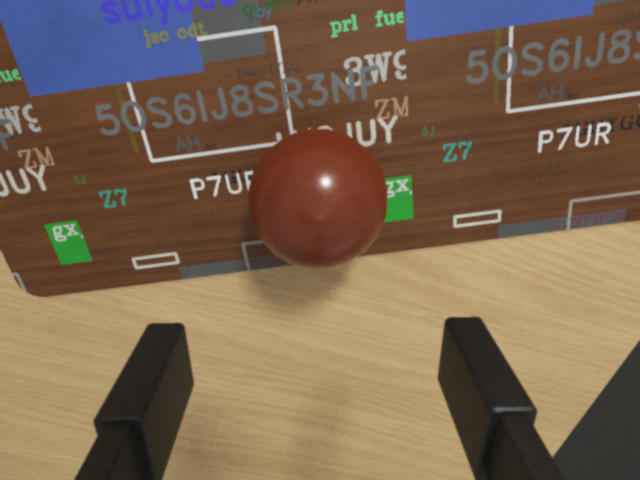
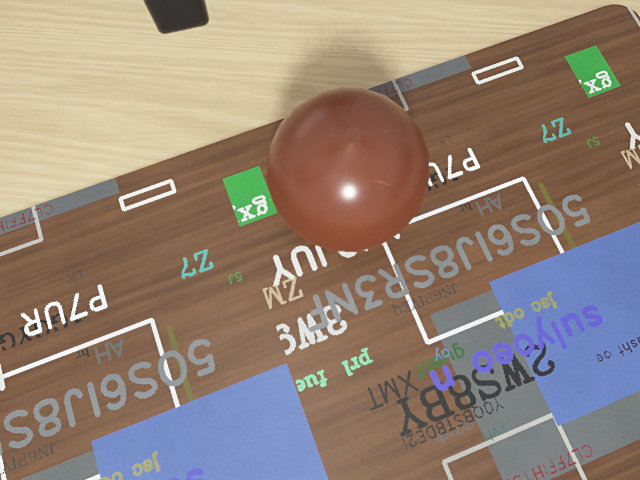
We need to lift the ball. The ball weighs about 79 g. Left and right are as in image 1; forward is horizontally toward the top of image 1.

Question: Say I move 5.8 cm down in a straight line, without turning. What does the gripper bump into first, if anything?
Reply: Nothing
